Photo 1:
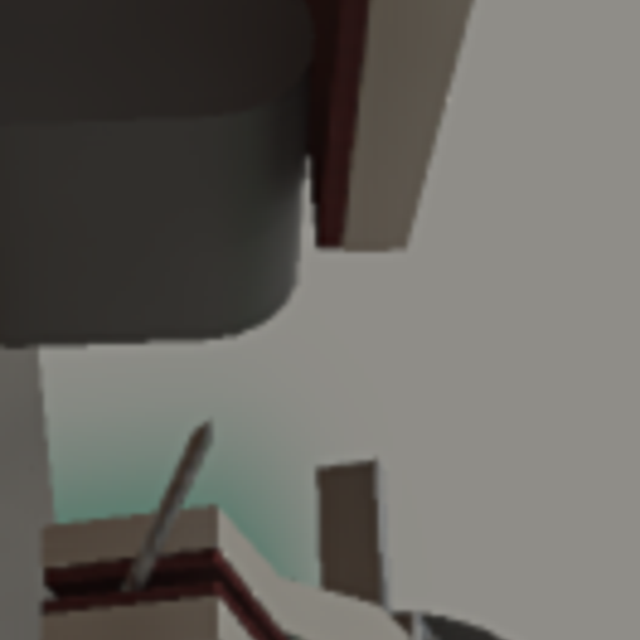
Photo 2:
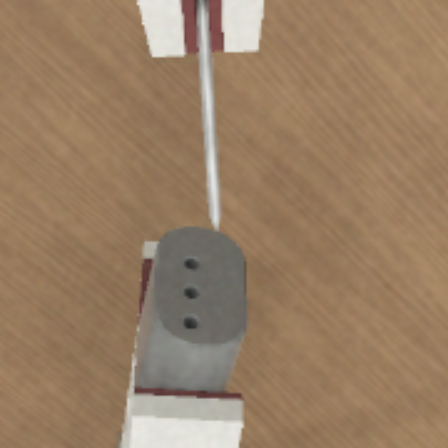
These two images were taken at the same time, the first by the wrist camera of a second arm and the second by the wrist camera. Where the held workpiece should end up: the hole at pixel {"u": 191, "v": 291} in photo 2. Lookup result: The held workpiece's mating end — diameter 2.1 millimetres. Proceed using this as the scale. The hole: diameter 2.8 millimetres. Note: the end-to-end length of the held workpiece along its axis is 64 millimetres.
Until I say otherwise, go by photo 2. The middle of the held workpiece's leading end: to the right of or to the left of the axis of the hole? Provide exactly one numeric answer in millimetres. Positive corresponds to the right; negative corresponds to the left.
1.3
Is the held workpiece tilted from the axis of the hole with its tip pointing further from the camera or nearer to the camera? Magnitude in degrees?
7° nearer
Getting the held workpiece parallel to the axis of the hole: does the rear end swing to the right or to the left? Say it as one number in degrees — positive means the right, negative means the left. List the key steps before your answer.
Tip at [216, 230]
30 mm back along its center line: [205, 64]
If it were straight, that would be at [256, 85]
The difference has a component of 55.4 px to the left
At about 6.76 px/mm, that's 55.4 / 6.76 = 8.2 mm
Its rear end leans asin(8.2 / 30) = 16° that way, so its tip points to the right
Answer: 16
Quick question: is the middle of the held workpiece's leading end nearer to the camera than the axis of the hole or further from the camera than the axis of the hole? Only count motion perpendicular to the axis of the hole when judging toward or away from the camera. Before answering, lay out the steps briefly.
Photo 2: tip at [216, 230], hole at [191, 291]
Photo 1: tip at [209, 422], hole at [135, 249]
Let g be the gap along the axis, d the offset away from photo 2's camera, and s the offset to the right in photo 2
s ≈ 1.3 mm
In photo 2 it looks 10.7 mm out along the axis: 0.69 g + 0.72 d = 10.7
In photo 1 it looks 6.2 mm across the axis (right is positive): -0.98 d + 0.2 s = 6.2
Solving: g = 21.8 mm, d = -6.1 mm
Answer: Nearer
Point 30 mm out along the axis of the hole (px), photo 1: [141, 480]
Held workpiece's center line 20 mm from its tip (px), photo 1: [168, 509]
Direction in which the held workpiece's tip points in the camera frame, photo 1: [0.17, -0.38, -0.91]
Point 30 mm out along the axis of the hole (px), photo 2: [225, 168]
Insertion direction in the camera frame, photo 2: [-0.20, 0.72, 0.66]
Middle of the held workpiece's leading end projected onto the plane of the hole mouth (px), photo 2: [192, 316]
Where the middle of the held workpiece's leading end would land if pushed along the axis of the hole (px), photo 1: [212, 248]
